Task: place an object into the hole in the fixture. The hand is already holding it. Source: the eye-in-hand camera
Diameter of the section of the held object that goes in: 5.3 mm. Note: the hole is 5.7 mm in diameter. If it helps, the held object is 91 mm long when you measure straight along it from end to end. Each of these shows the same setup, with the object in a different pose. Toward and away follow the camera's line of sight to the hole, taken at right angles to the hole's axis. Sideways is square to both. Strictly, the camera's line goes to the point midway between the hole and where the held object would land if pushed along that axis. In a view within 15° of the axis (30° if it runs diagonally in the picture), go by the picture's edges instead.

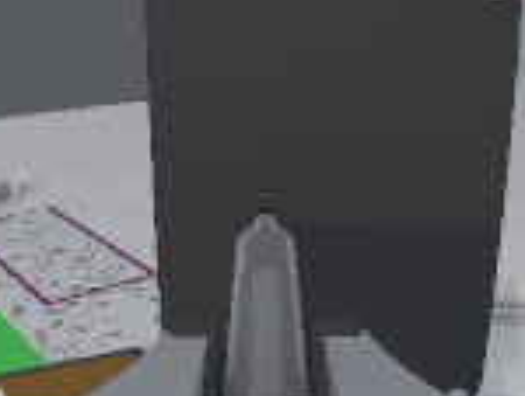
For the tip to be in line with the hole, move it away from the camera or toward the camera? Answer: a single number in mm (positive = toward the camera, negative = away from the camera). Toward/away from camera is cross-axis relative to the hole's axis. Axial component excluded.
0.1

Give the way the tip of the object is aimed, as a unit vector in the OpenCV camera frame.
[-0.01, -0.48, 0.87]

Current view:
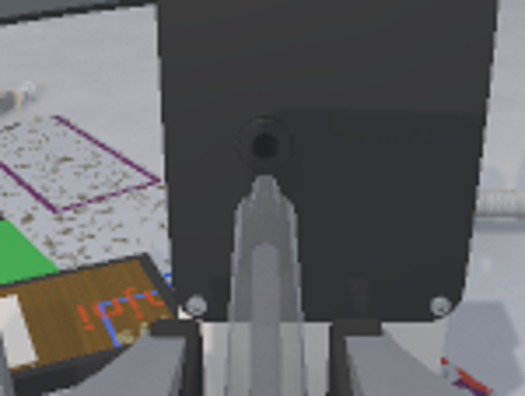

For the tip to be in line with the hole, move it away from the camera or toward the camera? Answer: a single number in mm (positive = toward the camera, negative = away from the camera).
0.0

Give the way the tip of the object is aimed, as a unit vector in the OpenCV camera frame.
[-0.01, -0.59, 0.81]

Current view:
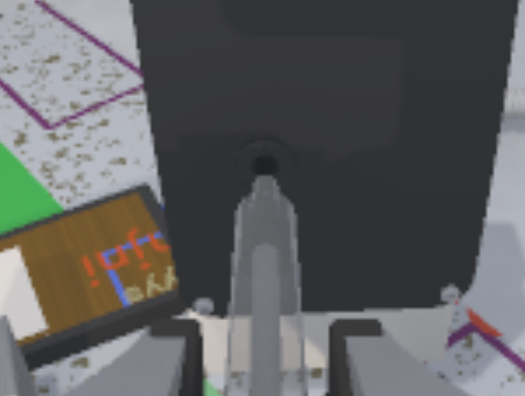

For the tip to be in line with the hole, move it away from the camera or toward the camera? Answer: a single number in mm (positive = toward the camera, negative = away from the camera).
-2.2

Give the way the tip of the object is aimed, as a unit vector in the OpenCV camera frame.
[-0.01, -0.59, 0.81]

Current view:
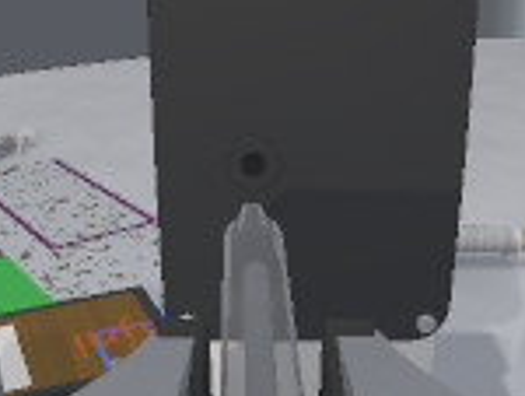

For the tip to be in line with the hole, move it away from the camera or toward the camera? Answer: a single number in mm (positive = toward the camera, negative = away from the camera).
1.6

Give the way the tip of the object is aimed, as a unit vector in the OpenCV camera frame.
[-0.04, -0.51, 0.86]

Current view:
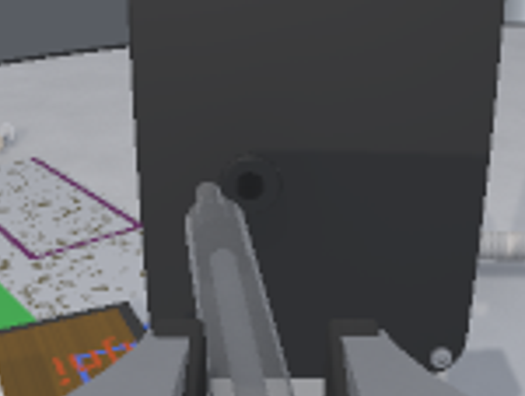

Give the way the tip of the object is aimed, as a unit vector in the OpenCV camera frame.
[-0.15, -0.57, 0.81]

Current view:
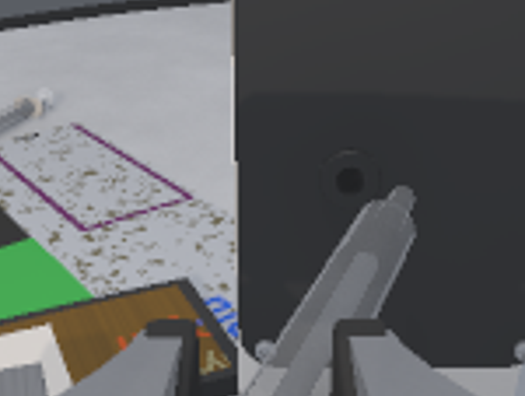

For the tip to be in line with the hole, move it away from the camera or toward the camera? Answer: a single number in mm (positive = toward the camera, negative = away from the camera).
3.4

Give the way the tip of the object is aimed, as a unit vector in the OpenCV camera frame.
[0.34, -0.55, 0.76]

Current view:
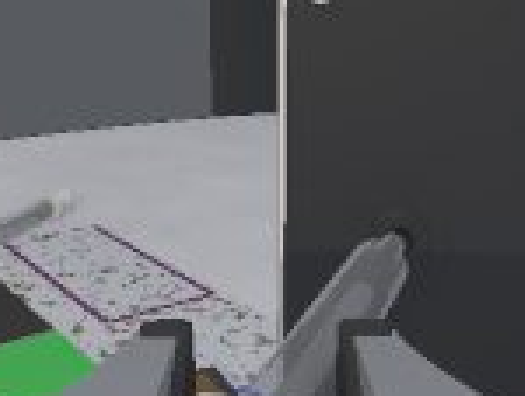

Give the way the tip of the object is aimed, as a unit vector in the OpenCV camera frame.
[0.32, -0.42, 0.85]

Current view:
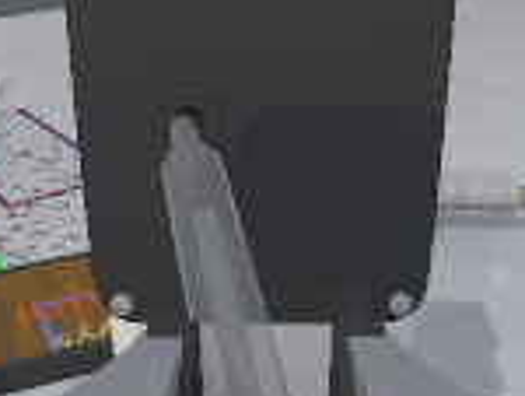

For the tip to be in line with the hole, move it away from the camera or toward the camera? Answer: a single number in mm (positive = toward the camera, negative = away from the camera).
0.8

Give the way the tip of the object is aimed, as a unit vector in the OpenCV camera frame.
[-0.20, -0.73, 0.65]
